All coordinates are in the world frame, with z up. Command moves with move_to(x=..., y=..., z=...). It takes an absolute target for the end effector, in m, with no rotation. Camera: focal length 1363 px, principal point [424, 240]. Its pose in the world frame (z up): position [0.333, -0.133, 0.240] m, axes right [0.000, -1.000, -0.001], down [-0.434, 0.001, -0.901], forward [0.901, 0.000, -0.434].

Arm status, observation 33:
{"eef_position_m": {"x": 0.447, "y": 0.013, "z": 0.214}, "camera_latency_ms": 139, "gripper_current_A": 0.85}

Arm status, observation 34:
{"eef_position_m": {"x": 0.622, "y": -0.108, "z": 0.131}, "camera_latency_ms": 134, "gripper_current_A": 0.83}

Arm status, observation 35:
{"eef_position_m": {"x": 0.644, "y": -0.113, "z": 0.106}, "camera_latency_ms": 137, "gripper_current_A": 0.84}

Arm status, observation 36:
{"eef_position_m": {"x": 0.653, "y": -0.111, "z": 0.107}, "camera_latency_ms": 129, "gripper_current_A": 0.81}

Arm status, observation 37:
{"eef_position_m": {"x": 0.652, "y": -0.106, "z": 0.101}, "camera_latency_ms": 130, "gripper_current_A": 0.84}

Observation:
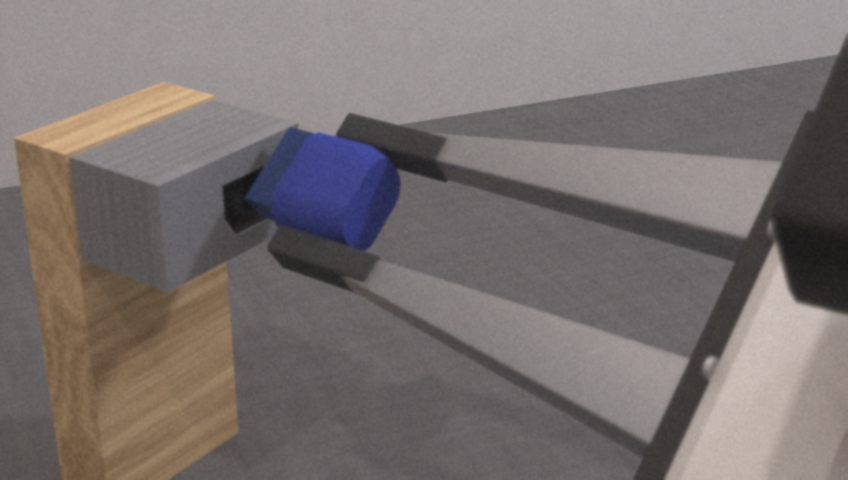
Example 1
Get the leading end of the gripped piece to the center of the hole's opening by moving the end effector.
move_to(x=0.652, y=-0.099, z=0.095)
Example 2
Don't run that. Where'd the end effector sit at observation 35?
{"x": 0.644, "y": -0.113, "z": 0.106}
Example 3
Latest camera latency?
130 ms
